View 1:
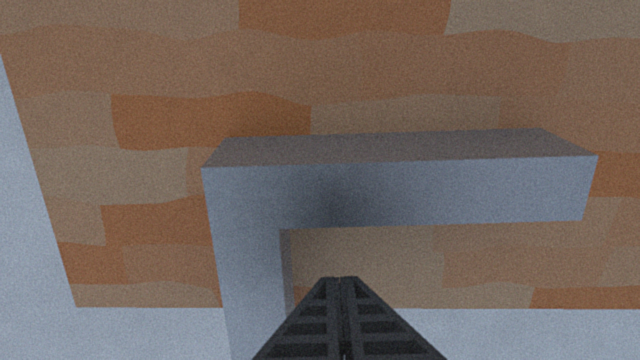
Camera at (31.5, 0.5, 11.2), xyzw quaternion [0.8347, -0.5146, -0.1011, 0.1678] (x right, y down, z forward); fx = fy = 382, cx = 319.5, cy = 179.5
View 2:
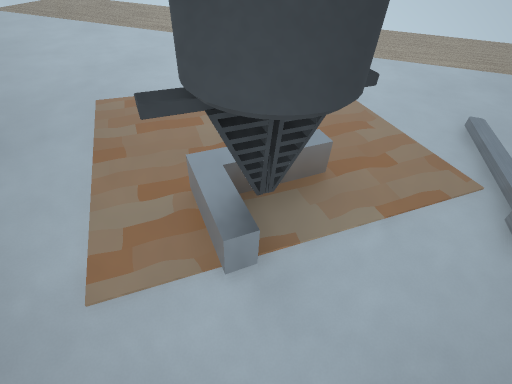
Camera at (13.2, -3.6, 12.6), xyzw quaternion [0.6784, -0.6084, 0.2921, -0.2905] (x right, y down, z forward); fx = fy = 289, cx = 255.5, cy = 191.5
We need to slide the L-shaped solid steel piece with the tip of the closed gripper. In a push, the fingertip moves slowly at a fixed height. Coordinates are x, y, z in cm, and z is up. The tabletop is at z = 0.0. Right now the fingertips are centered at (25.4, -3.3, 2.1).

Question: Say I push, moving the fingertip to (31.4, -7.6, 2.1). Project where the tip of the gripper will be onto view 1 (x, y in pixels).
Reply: (595, 178)

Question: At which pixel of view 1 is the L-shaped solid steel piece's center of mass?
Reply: (338, 217)

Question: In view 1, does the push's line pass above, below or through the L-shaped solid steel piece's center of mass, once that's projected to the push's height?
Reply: Below it

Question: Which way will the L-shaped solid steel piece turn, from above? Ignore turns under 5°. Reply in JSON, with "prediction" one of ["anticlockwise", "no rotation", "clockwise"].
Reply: {"prediction": "anticlockwise"}
